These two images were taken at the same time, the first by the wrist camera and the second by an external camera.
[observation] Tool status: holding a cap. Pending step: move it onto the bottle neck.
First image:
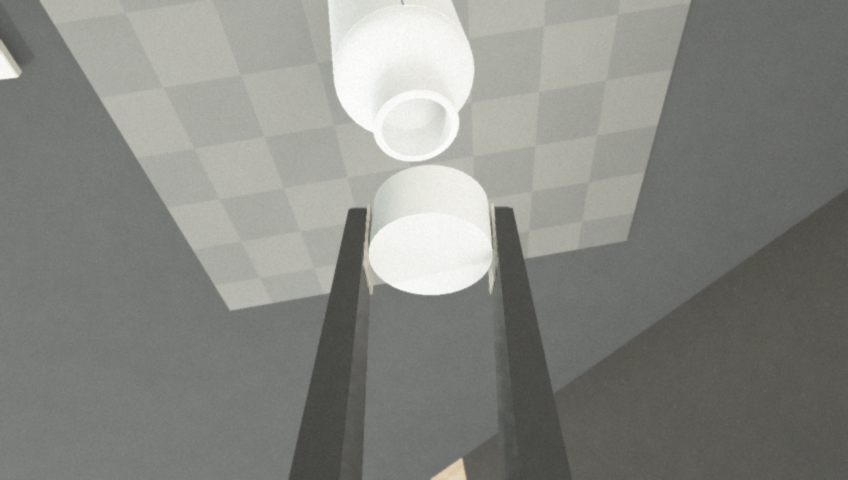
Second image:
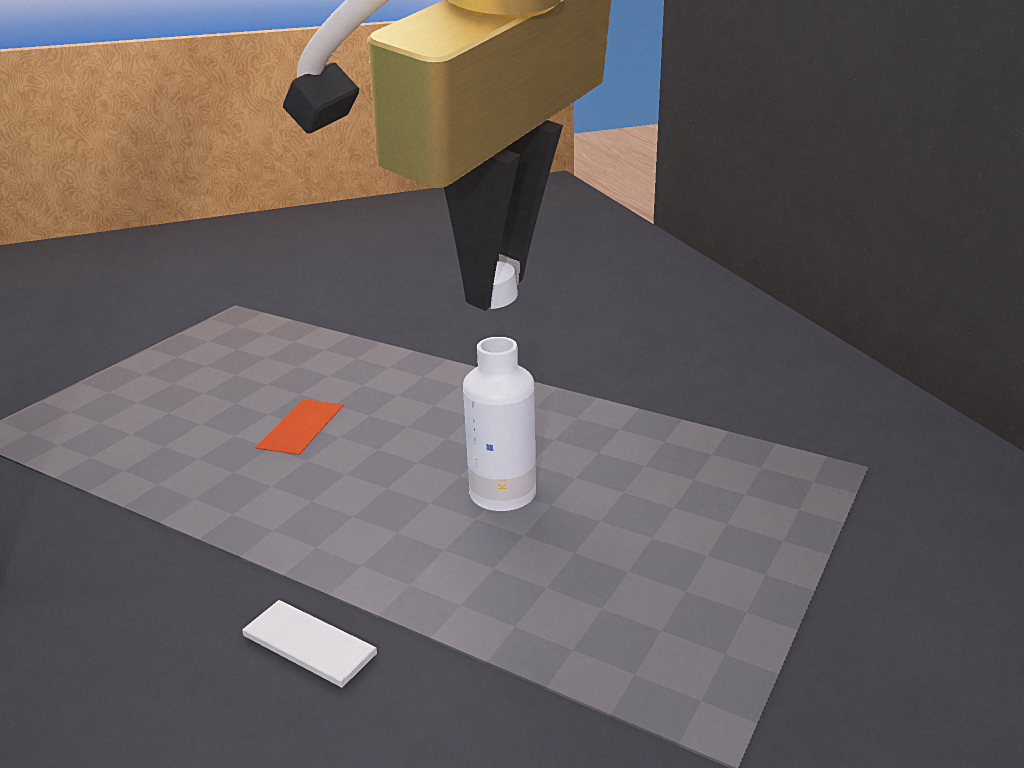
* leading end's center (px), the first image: [430, 208]
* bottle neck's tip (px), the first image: [416, 128]
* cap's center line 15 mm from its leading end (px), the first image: [430, 254]
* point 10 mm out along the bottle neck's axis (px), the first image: [422, 150]
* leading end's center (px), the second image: [494, 296]
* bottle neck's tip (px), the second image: [497, 345]
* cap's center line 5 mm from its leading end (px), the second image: [493, 289]
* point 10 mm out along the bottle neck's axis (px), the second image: [496, 330]
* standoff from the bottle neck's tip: 32.6 mm
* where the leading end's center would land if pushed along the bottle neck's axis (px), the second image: [496, 345]
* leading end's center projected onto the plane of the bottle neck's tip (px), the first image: [413, 129]
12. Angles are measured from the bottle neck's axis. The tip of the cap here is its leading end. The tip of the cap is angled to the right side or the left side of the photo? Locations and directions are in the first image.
It is angled to the right side.
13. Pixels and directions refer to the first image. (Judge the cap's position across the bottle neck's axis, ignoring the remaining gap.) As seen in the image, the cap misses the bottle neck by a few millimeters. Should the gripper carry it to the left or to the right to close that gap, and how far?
To the right, 1.2 mm
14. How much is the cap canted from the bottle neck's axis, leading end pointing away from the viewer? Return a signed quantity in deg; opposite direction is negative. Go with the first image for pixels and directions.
+2
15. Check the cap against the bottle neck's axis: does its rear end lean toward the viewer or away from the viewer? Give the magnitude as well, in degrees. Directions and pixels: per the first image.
toward, 2 deg
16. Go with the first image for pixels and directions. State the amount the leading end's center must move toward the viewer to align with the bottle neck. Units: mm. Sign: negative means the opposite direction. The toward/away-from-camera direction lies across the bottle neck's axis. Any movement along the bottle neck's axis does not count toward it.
0.0
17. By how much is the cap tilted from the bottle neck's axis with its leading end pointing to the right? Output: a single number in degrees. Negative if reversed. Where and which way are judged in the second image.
+6
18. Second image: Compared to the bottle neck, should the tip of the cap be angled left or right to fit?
Left.
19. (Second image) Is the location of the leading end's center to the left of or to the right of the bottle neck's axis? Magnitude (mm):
left, 0.5 mm
